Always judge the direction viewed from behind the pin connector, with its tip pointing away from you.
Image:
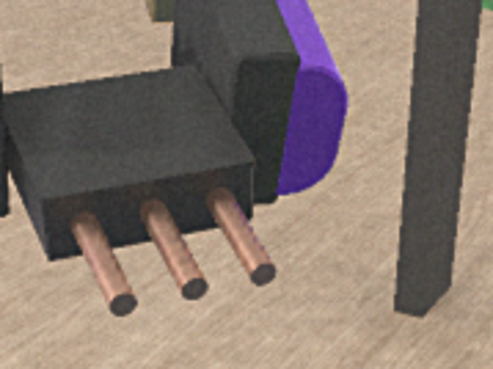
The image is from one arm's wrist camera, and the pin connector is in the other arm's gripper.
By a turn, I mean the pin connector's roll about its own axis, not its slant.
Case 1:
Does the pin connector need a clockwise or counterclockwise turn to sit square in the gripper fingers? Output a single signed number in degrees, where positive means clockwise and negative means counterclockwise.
-4
